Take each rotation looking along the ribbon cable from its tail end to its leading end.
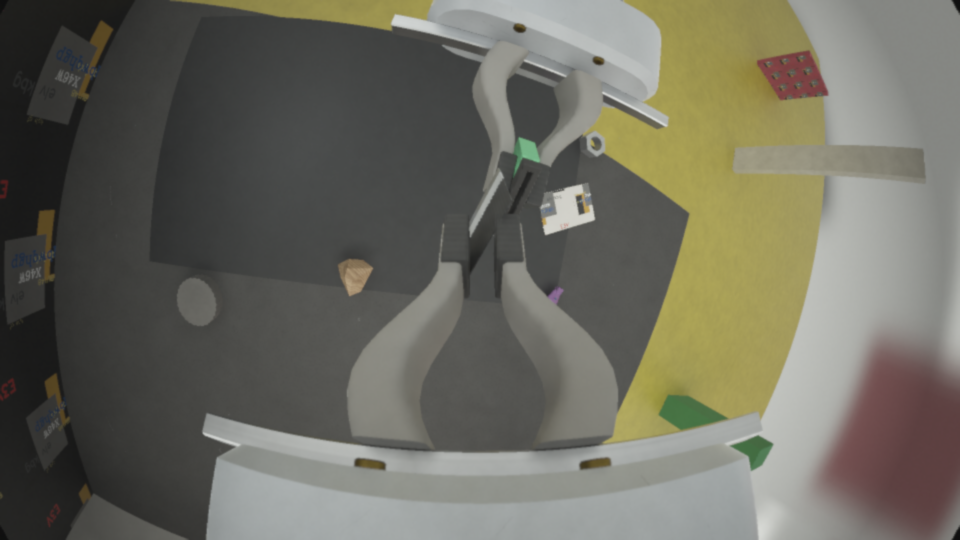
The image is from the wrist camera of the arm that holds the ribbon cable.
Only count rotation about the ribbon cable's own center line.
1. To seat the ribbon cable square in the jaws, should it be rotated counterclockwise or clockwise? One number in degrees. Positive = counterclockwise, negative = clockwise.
27
